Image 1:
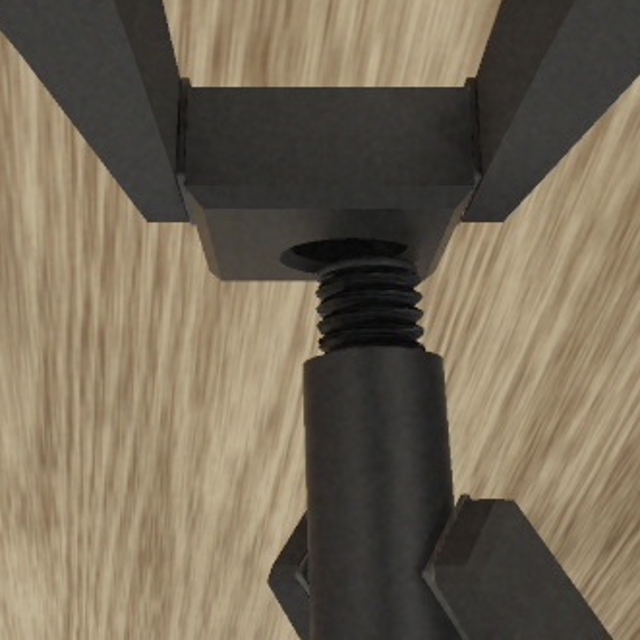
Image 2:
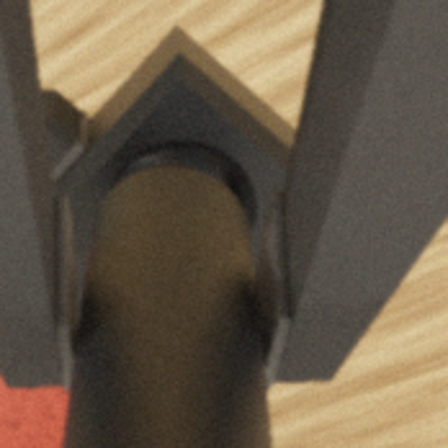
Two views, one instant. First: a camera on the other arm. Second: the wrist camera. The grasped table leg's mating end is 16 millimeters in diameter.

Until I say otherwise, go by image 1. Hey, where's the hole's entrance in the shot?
x=349, y=258

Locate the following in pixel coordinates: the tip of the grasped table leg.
x=367, y=270

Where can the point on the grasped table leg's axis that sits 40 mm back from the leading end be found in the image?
x=382, y=554

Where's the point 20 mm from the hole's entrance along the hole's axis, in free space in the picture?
x=351, y=393

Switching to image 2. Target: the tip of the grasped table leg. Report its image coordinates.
x=171, y=199

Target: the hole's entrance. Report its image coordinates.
x=181, y=211

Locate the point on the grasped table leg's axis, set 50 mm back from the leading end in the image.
x=168, y=379

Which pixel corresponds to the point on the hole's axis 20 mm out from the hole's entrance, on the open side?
x=187, y=273

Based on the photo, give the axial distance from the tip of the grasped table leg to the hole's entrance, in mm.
1.7 mm

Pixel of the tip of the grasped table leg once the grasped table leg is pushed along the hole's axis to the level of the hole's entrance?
x=170, y=195

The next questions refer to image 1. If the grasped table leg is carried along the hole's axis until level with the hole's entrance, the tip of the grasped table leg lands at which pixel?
x=367, y=259

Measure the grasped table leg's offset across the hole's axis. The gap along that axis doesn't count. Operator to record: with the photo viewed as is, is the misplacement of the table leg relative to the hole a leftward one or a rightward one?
Rightward

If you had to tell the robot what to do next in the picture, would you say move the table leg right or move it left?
I'd say move it left.

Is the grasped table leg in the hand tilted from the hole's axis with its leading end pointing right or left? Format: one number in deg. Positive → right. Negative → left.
-2

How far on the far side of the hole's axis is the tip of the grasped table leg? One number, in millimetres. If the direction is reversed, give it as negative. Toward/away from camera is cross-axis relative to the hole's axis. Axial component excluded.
+1.0

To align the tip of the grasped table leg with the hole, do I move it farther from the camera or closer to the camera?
Closer

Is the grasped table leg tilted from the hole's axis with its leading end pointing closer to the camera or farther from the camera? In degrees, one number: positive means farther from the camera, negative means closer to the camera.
+1
